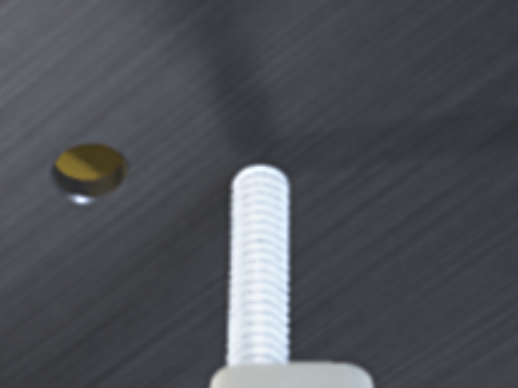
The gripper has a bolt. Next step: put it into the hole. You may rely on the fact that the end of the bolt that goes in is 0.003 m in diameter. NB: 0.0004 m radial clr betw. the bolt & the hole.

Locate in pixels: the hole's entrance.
(90, 173)

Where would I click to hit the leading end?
(260, 184)

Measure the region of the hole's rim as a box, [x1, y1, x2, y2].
[54, 145, 126, 200]

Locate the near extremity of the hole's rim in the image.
(86, 146)

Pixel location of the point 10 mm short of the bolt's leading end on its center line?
(258, 320)

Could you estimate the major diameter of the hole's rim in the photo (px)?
73 px

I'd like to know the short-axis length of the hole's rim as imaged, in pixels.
54 px

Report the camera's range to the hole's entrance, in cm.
10.8 cm

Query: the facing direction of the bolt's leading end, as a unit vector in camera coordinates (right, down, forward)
[0.00, -0.69, 0.72]

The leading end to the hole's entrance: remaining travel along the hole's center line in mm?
2.0 mm

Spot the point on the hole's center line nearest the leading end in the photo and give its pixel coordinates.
(92, 197)

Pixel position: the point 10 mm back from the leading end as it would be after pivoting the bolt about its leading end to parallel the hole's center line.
(284, 318)

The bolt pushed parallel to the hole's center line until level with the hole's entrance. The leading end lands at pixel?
(256, 160)

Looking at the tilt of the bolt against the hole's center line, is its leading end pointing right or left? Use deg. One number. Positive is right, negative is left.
+7

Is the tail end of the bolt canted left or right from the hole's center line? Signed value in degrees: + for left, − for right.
+7

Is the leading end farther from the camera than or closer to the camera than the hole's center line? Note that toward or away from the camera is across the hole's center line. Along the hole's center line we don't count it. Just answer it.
Farther

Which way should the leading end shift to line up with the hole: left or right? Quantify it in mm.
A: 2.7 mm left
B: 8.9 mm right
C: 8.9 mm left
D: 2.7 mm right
C

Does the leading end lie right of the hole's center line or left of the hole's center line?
Right
